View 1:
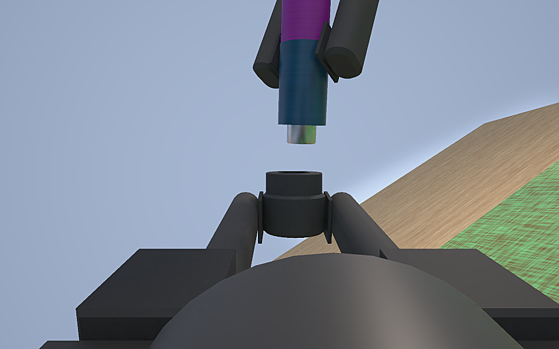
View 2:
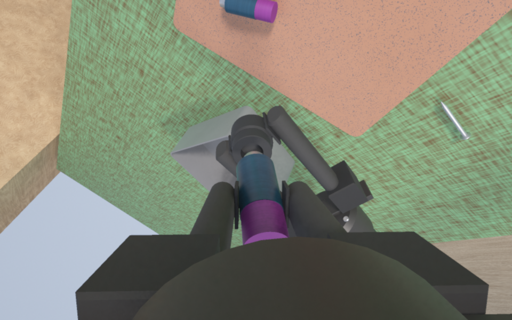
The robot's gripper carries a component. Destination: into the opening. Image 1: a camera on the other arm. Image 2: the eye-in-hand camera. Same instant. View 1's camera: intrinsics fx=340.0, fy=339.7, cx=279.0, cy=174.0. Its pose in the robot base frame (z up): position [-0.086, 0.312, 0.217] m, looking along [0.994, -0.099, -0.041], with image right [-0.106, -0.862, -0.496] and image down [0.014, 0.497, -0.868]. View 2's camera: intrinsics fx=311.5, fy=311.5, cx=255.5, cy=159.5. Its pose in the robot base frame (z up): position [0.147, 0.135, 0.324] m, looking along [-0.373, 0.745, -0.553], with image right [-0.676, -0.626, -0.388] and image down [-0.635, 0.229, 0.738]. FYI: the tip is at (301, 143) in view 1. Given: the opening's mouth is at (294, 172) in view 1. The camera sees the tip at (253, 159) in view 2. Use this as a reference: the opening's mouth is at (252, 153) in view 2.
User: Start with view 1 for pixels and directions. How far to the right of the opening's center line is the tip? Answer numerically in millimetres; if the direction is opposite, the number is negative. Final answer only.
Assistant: 3.3
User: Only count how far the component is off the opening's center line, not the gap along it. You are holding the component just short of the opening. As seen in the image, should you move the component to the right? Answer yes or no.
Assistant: No
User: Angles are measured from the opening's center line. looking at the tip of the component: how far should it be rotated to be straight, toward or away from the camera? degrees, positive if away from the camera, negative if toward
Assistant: -5°
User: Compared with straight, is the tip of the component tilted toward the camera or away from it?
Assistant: The tip is tilted 5° away from the camera.
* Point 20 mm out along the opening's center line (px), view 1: (294, 130)
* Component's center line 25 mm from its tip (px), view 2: (258, 187)
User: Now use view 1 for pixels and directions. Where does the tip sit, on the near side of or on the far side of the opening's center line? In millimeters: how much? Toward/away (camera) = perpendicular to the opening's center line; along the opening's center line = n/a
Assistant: Far side, 3.2 mm
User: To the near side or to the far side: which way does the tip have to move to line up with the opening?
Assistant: Near side
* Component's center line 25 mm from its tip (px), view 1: (303, 90)
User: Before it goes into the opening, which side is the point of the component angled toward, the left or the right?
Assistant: It's angled toward the left.
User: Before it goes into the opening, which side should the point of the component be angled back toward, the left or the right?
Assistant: It should be angled back toward the right.
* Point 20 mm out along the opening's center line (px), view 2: (252, 171)
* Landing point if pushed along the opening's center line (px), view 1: (300, 172)
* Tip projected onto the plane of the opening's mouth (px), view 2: (253, 147)
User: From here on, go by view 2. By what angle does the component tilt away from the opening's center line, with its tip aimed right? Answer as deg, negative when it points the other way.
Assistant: -4
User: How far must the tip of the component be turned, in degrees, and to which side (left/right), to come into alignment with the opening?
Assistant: 4 degrees, right
